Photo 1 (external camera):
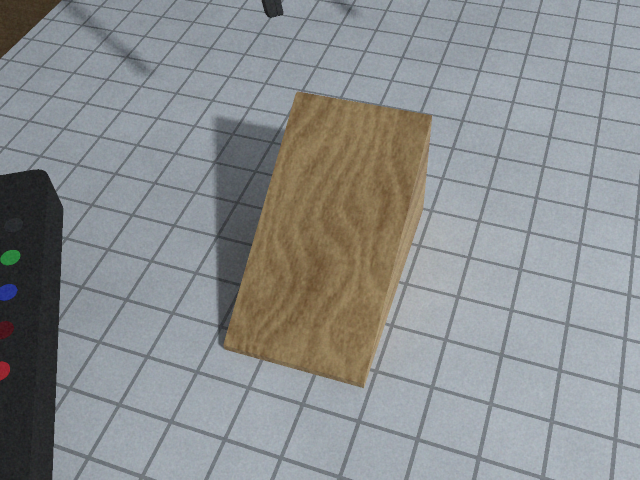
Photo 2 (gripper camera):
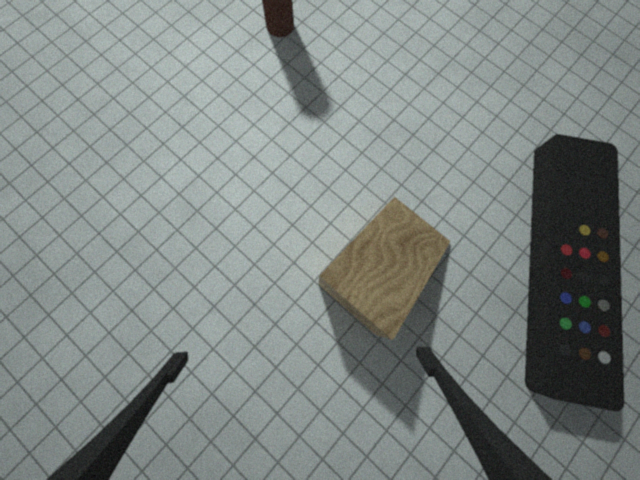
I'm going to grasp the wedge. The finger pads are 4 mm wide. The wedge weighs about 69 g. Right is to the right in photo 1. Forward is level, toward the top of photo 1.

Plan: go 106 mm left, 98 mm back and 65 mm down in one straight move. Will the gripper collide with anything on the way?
Yes
